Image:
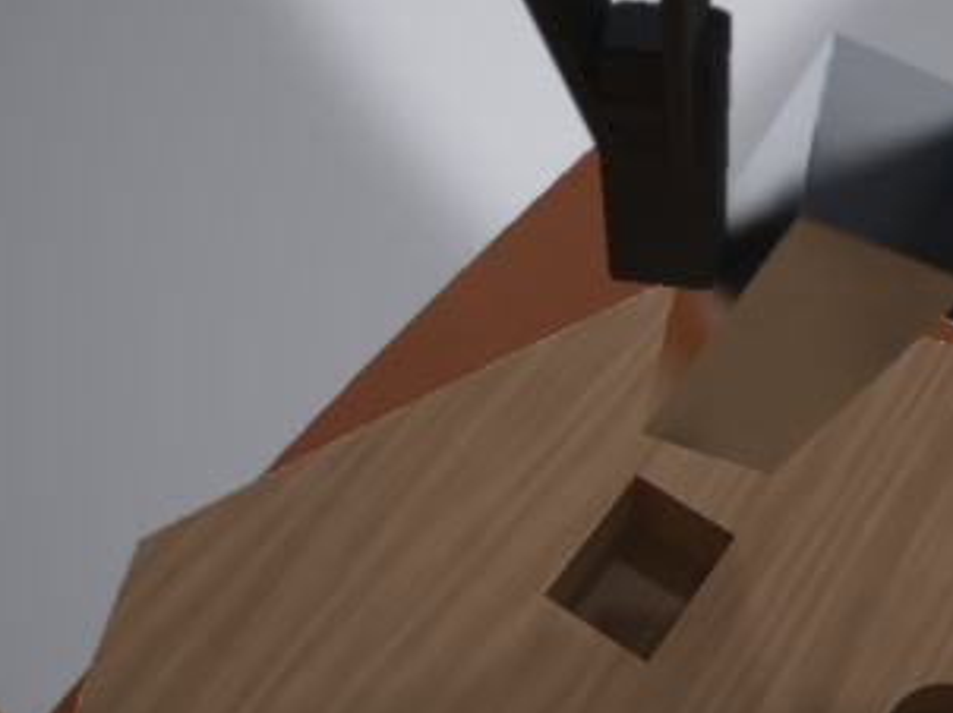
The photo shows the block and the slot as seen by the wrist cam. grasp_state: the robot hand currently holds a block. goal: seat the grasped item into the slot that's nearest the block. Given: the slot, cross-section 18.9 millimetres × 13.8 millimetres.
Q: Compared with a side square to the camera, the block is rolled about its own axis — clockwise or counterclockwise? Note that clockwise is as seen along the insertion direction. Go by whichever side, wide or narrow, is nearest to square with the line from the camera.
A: counterclockwise

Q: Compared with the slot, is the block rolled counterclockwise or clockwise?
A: counterclockwise

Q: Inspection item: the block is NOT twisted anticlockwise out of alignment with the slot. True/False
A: False

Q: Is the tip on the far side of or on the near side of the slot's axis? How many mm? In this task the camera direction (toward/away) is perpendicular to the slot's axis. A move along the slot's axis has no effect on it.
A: far side, 9.9 mm

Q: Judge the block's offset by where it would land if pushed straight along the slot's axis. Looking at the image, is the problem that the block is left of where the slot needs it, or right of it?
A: It's right of it.

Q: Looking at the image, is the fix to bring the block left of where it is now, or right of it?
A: The fix is to bring it left.

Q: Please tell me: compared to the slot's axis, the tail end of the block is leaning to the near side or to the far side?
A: near side

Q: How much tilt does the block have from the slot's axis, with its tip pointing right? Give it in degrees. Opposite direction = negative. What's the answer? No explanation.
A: -12

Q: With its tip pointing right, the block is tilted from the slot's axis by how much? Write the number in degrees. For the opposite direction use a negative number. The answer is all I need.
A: -12

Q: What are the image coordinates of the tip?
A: (723, 372)

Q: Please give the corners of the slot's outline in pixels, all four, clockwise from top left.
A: (637, 474), (736, 536), (647, 663), (543, 595)

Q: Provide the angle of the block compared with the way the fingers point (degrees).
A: 23°

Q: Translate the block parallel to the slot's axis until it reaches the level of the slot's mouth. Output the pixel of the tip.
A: (689, 497)
